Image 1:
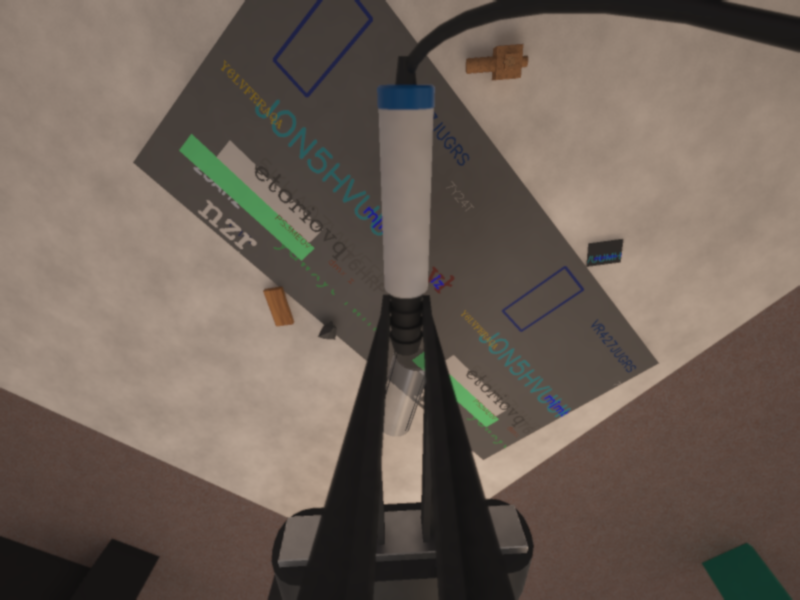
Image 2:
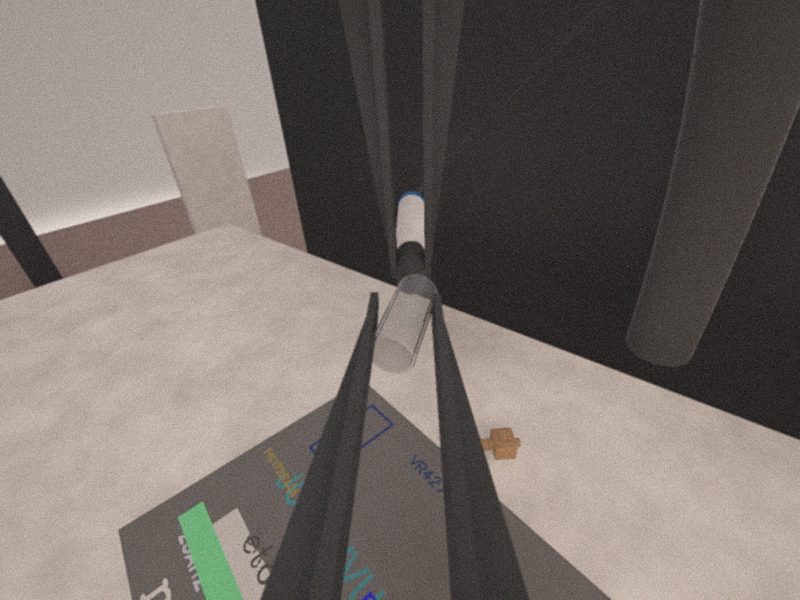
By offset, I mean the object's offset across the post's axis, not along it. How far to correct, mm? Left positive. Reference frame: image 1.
3 mm
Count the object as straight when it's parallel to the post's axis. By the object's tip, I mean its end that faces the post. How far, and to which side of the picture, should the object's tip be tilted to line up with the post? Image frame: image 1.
13° to the left
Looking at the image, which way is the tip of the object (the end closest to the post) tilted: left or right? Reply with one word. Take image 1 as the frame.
right
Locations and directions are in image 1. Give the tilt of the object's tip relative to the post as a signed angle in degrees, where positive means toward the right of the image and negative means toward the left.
+13°
